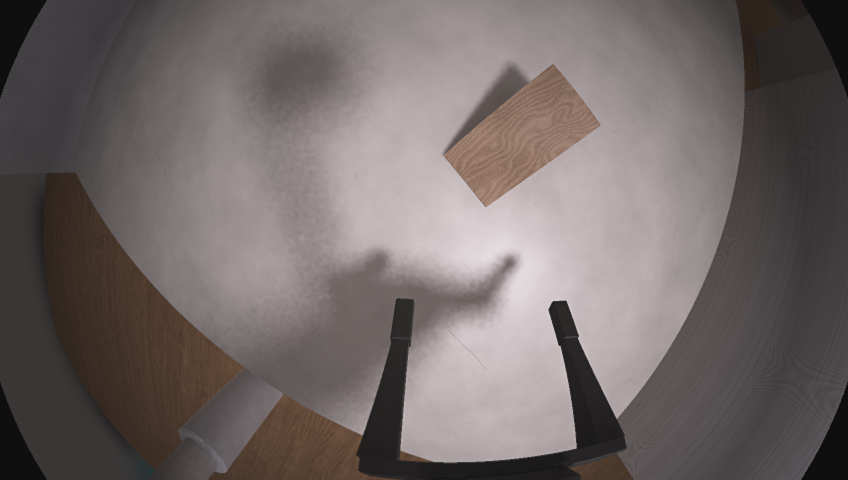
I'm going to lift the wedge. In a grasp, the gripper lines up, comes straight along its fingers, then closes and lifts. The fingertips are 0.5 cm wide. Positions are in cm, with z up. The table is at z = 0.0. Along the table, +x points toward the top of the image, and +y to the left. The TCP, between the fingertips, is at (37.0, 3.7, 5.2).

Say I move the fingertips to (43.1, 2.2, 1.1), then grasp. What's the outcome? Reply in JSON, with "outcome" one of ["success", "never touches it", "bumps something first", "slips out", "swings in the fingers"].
{"outcome": "slips out"}
